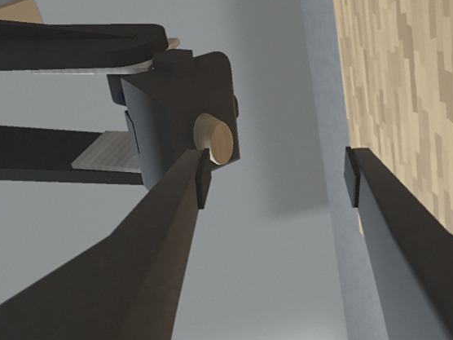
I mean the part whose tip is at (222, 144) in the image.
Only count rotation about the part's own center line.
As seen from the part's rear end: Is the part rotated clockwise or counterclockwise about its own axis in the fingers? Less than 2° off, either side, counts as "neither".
counterclockwise
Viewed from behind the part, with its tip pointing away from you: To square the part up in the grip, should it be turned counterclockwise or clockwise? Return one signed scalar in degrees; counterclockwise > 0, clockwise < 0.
-5.9
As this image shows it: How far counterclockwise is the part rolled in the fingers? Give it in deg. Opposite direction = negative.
-5.9
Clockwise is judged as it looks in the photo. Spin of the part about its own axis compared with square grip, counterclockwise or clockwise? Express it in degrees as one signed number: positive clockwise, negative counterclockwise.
5.9
